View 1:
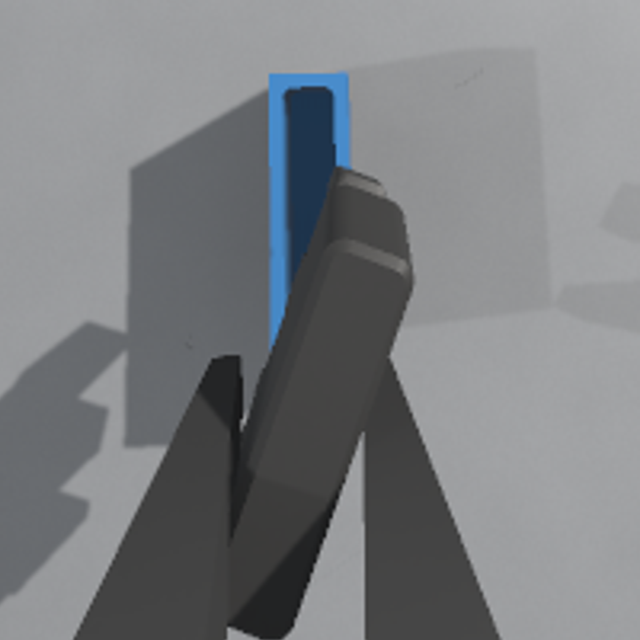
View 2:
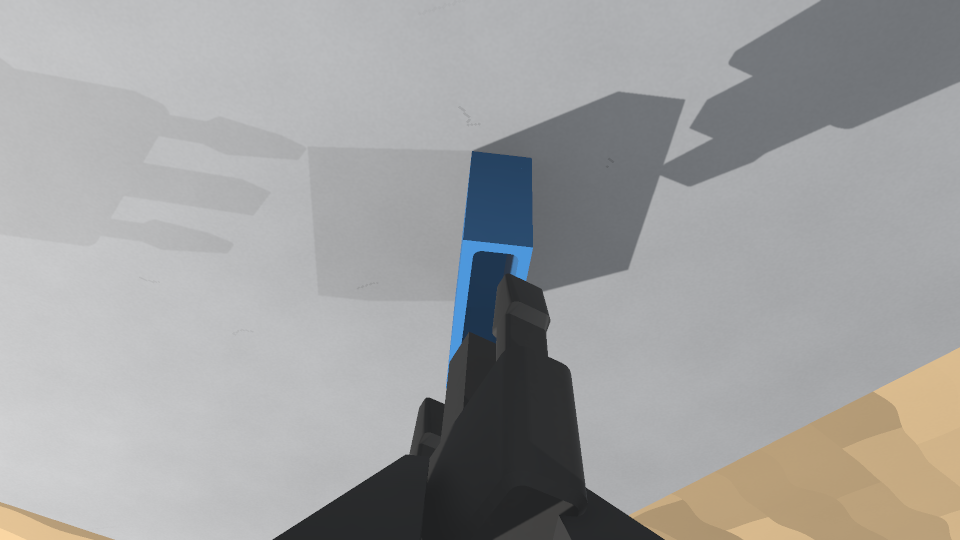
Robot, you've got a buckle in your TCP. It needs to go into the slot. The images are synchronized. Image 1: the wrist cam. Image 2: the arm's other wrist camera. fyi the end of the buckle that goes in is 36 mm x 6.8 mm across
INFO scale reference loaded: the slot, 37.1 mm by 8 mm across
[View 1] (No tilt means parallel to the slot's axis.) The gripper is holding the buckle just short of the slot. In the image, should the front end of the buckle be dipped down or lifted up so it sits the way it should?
down
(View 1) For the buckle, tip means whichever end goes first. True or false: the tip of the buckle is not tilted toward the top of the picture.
False
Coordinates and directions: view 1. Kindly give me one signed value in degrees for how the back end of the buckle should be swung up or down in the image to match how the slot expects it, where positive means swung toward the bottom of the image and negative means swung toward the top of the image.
-12°
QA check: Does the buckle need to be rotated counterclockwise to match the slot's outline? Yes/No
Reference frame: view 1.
Yes
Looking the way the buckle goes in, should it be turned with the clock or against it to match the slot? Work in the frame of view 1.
Against it
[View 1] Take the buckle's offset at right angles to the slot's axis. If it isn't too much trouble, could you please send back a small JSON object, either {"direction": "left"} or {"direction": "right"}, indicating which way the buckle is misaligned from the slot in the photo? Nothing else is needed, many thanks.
{"direction": "right"}
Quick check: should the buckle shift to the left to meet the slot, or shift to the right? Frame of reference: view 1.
It should shift to the left.
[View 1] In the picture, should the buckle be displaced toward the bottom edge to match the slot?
No
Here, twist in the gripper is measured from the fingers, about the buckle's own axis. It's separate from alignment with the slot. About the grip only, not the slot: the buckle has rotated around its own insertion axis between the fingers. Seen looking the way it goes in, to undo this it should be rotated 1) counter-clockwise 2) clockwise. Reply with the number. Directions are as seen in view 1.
1
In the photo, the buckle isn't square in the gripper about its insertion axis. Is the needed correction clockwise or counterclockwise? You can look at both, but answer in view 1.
Counterclockwise
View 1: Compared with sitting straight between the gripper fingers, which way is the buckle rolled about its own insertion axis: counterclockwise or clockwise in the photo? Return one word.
clockwise
